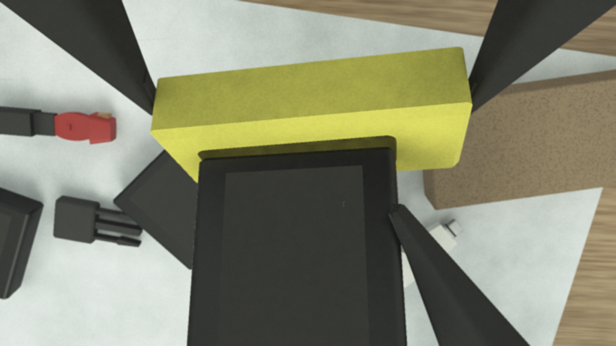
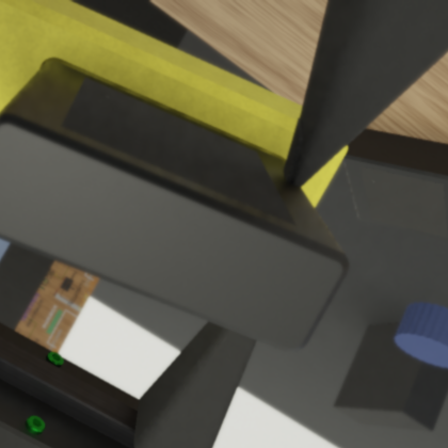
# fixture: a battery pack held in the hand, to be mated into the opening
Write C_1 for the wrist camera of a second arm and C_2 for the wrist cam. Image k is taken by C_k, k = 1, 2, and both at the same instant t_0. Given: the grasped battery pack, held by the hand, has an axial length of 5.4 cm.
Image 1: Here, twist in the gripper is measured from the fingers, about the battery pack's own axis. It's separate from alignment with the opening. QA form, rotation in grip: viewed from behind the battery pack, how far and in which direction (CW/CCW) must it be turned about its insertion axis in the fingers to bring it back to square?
23° CCW
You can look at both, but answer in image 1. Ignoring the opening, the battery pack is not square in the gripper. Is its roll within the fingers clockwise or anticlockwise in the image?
Clockwise
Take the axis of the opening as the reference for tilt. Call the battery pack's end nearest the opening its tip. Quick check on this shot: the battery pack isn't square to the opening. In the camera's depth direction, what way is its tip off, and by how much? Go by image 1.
Toward the camera, 5°
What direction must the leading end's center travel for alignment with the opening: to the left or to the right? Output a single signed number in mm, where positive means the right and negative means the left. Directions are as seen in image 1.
0.0
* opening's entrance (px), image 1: [298, 157]
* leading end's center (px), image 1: [298, 161]
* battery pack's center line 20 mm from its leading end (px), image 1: [298, 234]
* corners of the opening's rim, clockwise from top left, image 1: [194, 150], [396, 134], [396, 163], [216, 177]
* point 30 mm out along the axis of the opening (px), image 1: [298, 266]
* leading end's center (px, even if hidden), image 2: [154, 149]
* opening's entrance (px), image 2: [154, 148]
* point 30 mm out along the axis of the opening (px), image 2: [146, 204]
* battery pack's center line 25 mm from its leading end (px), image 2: [155, 183]
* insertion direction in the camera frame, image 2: [0.05, -0.44, 0.89]
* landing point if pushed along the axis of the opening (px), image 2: [154, 147]
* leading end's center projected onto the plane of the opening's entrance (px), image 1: [298, 157]
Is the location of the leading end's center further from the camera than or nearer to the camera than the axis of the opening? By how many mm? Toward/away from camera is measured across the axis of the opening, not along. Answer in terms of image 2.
0.2 mm nearer
